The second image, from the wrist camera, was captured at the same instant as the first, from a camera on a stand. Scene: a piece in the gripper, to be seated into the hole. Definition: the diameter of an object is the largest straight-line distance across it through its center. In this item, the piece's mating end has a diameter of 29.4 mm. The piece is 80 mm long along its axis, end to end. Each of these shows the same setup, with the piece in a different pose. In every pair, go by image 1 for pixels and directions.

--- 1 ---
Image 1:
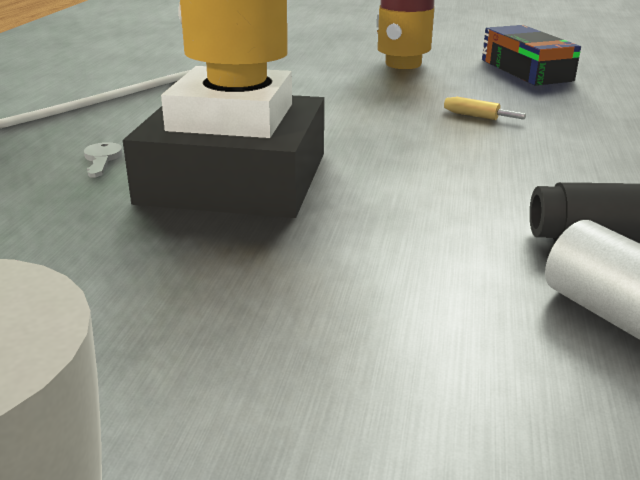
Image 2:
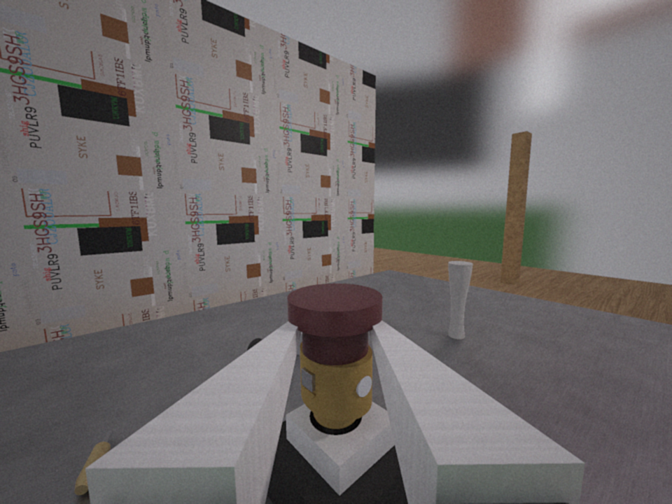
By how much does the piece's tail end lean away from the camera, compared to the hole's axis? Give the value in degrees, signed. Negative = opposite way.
0

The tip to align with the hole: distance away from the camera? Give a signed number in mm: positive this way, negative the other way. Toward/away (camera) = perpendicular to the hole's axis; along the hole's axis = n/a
0.0
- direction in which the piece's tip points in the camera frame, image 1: [-0.01, 0.87, 0.48]

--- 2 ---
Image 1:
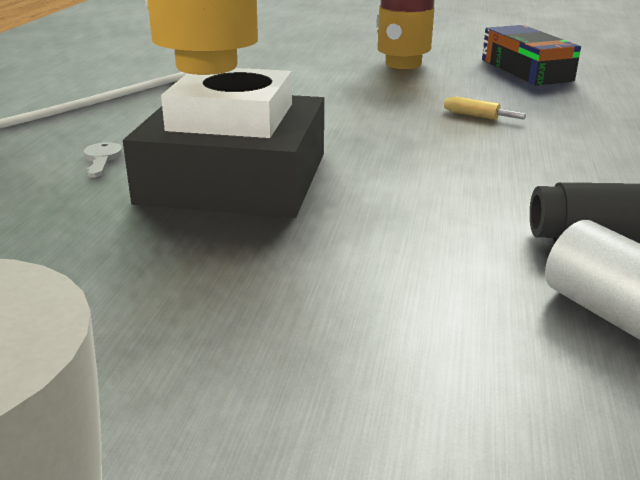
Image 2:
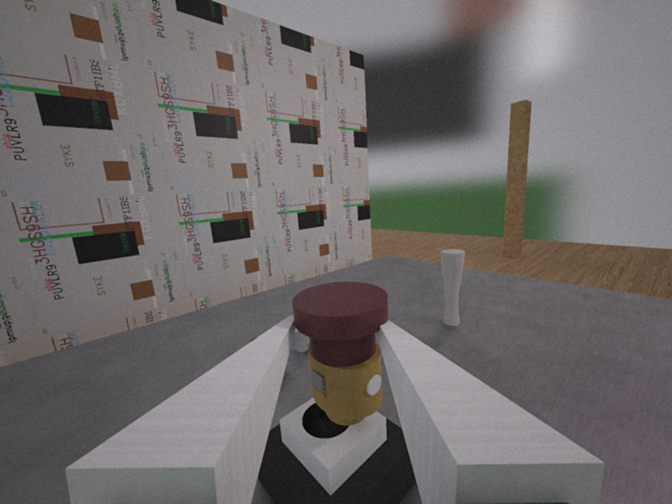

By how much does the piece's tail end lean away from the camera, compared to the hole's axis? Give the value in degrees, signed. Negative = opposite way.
0

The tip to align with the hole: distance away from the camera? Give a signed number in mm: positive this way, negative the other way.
4.2
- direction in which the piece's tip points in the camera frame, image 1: [-0.01, 0.87, 0.48]

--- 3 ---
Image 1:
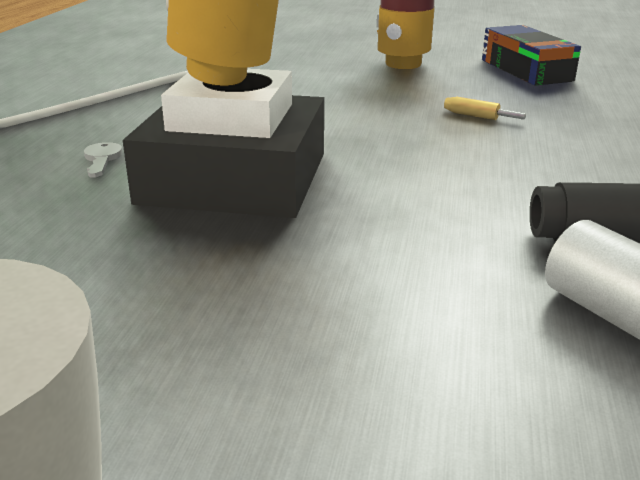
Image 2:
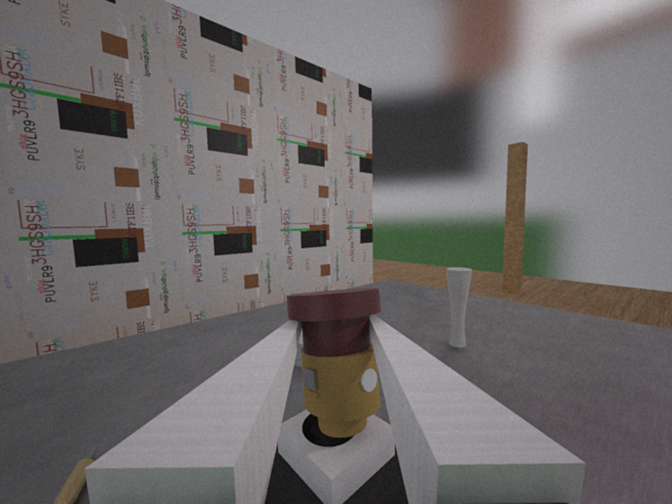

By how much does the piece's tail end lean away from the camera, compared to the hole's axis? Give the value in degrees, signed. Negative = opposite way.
-8
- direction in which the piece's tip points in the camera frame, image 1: [-0.18, 0.80, 0.58]

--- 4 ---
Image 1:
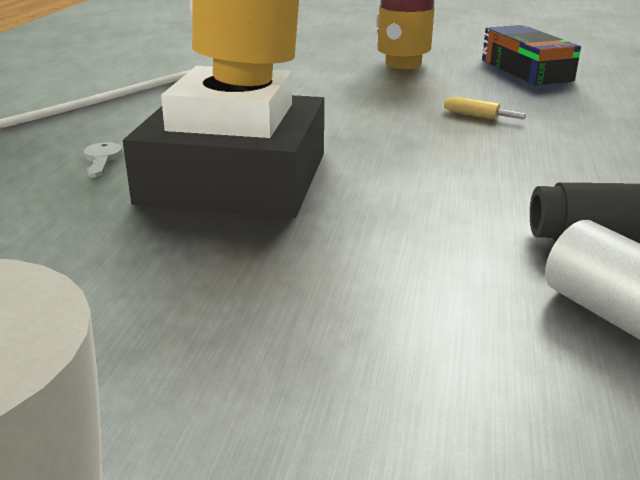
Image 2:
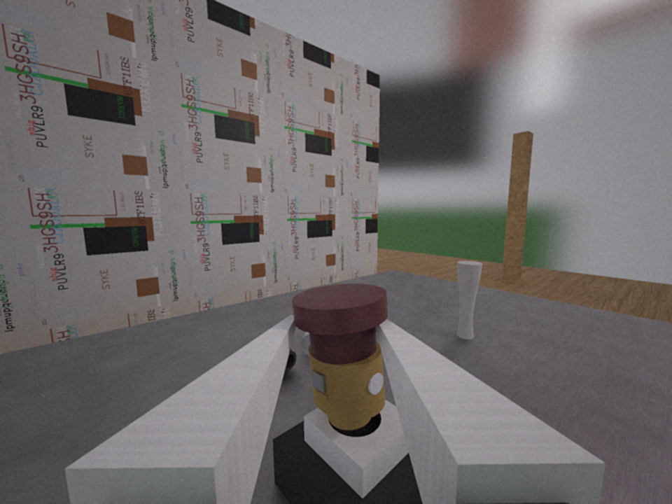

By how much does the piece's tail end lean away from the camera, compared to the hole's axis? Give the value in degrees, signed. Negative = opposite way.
1

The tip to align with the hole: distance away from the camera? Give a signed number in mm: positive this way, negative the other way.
-1.6
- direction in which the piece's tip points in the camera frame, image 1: [-0.09, 0.88, 0.46]

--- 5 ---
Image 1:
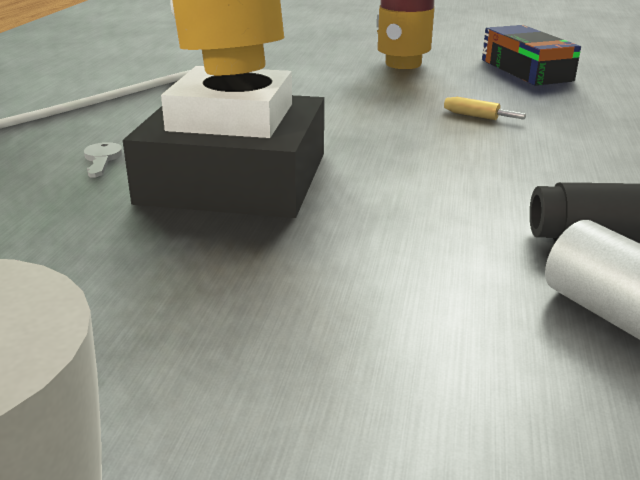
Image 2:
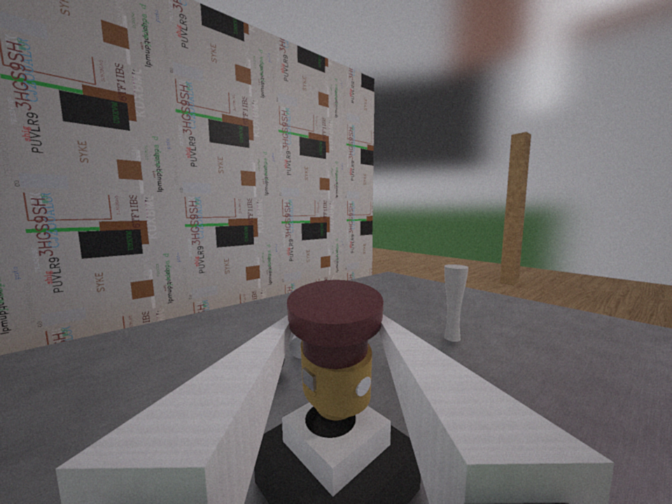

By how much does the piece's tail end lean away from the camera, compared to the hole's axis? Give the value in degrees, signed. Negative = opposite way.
8

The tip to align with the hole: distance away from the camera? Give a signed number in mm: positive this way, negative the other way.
6.2
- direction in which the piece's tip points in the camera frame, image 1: [0.09, 0.92, 0.37]
